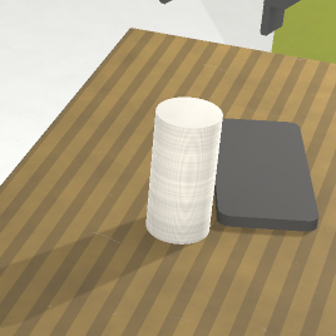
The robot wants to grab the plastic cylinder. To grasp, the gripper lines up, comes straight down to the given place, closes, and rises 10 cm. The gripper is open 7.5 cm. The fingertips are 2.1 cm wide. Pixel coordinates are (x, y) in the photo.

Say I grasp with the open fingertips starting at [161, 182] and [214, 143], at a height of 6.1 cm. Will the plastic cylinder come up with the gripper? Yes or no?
Yes
